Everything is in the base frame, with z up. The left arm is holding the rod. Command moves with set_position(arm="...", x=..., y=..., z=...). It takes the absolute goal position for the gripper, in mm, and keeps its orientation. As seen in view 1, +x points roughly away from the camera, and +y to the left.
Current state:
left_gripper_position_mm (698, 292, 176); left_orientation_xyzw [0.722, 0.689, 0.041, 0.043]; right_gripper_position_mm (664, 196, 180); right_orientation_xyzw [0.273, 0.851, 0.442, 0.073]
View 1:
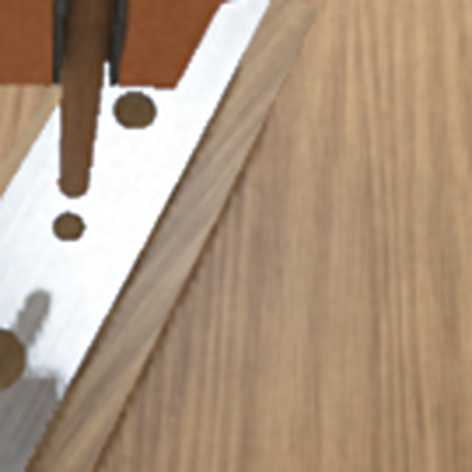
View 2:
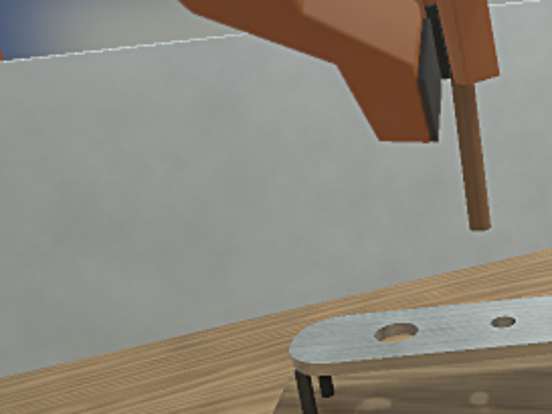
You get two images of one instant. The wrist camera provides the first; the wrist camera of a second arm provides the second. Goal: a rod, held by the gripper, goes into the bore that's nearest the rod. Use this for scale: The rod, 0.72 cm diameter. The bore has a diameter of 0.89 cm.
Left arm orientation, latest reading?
[0.722, 0.689, 0.041, 0.043]

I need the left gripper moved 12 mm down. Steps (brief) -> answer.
Now at (698, 292, 176)
Move by (0, 0, -12)
x: 698 + 0 = 698
y: 292 + 0 = 292
z: 176 - 12 = 164
Final answer: set_position(arm="left", x=698, y=292, z=164)

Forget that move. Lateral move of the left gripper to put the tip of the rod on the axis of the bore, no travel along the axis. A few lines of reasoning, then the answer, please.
Now at (698, 292, 176)
Move by (5, 0, 0)
x: 698 + 5 = 703
y: 292 + 0 = 292
z: 176 + 0 = 176
Final answer: set_position(arm="left", x=703, y=292, z=176)
